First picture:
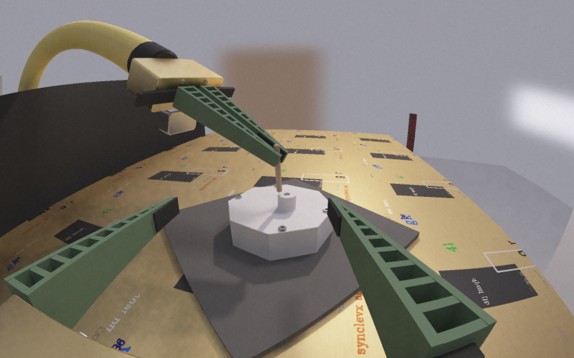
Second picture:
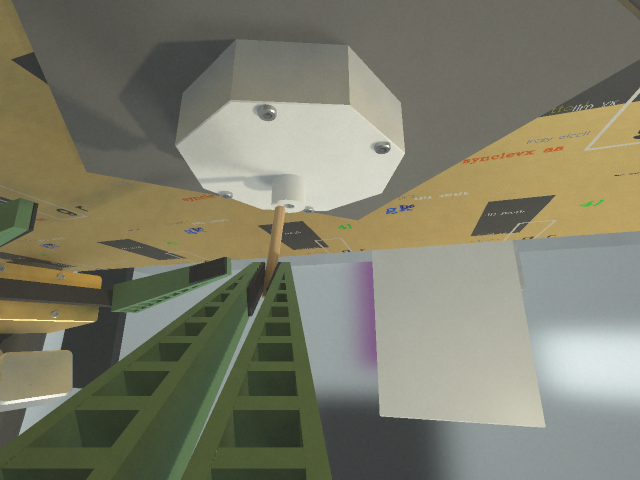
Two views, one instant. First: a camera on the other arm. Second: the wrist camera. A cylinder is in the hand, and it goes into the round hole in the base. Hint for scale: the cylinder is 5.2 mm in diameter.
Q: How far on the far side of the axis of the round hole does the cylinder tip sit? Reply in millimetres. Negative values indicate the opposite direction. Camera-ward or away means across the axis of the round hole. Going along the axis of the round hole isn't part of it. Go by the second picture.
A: -6
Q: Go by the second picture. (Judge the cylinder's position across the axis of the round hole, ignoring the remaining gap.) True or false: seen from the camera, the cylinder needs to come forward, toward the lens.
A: False
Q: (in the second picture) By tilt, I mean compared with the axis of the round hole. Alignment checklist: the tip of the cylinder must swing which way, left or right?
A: left
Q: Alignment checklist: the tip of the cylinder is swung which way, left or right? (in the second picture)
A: right
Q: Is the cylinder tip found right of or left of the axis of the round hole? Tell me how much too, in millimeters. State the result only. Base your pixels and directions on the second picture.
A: 4 mm left
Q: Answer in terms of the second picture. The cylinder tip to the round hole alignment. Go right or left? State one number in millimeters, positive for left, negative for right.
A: -4
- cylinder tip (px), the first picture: [279, 191]
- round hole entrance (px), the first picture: [286, 194]
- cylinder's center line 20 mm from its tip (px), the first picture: [278, 171]
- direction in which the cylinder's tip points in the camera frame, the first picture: [0.05, 0.90, 0.43]
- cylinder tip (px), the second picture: [280, 207]
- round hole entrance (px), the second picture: [288, 206]
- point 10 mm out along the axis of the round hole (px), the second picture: [287, 225]
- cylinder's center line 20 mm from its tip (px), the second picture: [274, 246]
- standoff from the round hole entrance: 3 mm
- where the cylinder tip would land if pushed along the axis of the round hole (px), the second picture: [280, 201]
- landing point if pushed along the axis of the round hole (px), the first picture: [279, 194]
